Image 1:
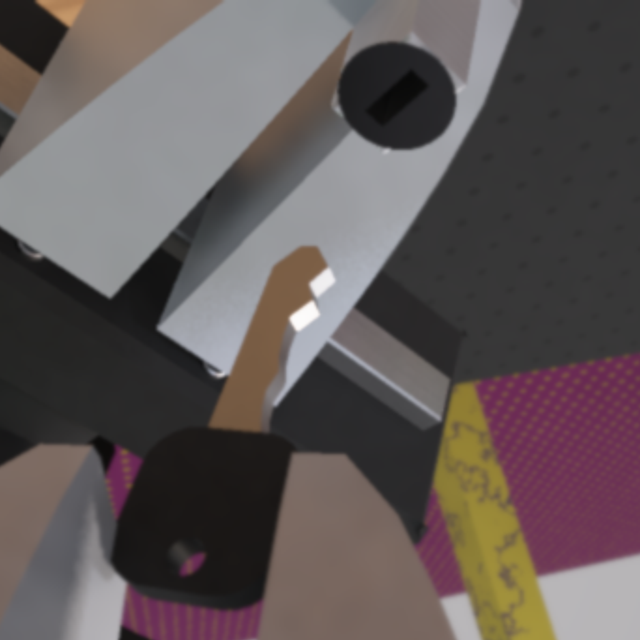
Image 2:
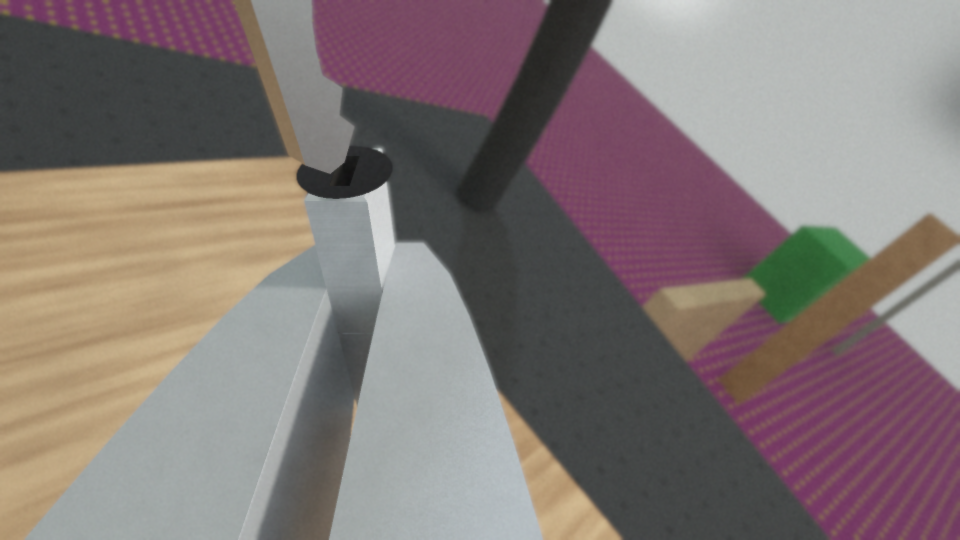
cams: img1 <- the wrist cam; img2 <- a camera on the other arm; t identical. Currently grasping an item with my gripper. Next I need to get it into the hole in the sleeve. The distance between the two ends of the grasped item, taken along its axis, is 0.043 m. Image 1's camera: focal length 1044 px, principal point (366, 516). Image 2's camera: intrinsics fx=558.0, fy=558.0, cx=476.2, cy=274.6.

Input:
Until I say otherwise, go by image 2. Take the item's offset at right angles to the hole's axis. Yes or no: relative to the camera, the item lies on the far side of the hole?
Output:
No
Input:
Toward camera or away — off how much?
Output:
15.3 mm toward the camera.
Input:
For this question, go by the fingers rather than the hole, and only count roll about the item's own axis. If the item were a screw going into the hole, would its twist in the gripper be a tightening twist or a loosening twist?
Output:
It would be a loosening twist of 16.0 degrees.
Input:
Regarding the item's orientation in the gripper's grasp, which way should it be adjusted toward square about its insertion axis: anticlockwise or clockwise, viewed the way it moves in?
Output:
Clockwise
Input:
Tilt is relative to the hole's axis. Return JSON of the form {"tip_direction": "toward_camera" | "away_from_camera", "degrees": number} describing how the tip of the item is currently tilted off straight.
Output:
{"tip_direction": "away_from_camera", "degrees": 10.2}
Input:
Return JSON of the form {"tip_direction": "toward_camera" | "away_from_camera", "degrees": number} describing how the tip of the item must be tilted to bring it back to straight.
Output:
{"tip_direction": "toward_camera", "degrees": 10.2}
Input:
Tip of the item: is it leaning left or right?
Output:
Right.
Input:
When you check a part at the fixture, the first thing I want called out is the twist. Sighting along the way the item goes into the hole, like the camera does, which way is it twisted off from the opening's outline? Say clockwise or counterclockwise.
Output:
clockwise
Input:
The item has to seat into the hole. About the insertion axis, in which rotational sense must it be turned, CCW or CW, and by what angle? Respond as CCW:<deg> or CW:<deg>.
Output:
CCW:33.6
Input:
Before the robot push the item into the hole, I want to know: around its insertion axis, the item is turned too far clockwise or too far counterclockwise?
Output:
Too far clockwise
